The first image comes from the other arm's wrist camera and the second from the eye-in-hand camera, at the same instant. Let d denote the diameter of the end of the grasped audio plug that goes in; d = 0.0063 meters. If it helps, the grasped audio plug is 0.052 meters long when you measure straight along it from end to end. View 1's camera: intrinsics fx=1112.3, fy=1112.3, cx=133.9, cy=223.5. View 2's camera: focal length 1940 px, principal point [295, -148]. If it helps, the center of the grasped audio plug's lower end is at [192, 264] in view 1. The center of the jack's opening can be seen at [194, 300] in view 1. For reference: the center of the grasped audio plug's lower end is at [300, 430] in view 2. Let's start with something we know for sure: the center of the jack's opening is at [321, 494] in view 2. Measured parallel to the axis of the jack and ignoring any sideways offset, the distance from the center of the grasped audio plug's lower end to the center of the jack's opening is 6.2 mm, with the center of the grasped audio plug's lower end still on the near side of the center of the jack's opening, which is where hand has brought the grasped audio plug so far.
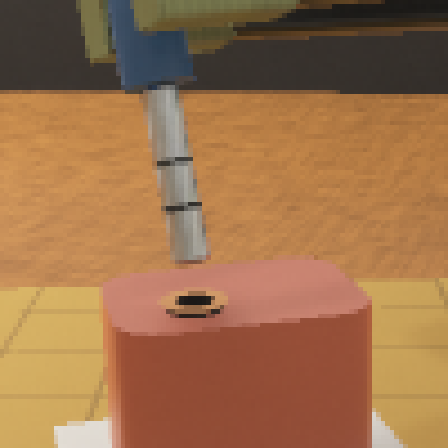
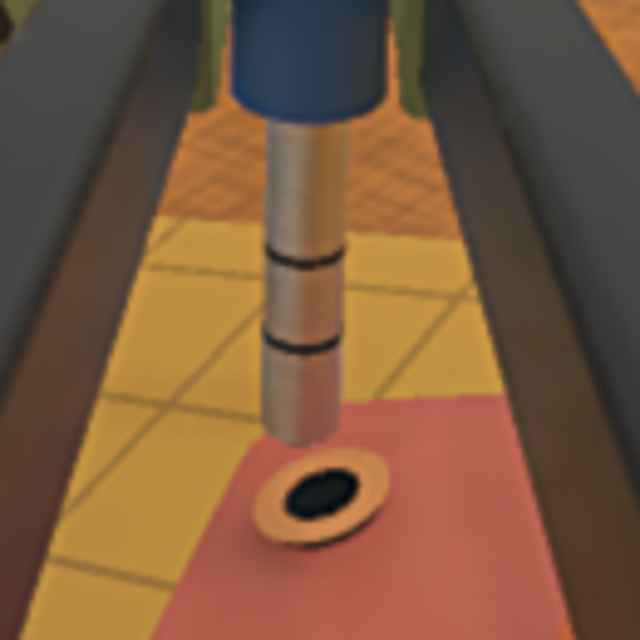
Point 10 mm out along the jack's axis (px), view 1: [191, 242]
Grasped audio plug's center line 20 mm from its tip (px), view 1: [169, 144]
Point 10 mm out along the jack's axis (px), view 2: [286, 391]
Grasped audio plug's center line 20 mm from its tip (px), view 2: [305, 208]
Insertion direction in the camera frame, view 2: [0.28, 0.91, 0.29]
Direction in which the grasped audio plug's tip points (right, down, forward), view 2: [-0.02, 0.95, 0.32]
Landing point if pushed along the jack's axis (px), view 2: [321, 494]
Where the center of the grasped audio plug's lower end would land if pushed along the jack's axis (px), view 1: [194, 300]
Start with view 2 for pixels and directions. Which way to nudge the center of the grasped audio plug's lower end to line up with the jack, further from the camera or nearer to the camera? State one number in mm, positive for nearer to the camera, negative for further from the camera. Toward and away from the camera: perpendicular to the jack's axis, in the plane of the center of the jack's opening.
0
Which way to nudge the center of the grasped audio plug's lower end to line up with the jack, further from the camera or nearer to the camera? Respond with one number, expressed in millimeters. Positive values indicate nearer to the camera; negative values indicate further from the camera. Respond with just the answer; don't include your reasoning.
0
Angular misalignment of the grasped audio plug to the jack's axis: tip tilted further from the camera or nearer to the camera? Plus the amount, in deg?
4° further
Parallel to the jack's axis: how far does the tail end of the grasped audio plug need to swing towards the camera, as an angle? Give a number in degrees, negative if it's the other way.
-4
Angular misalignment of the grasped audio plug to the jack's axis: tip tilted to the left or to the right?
Left
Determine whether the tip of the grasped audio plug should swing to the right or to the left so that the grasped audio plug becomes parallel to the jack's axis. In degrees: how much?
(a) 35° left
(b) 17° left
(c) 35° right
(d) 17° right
d
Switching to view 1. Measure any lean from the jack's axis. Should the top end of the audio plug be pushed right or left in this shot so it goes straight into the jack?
Right.
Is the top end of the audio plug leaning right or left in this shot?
Left.
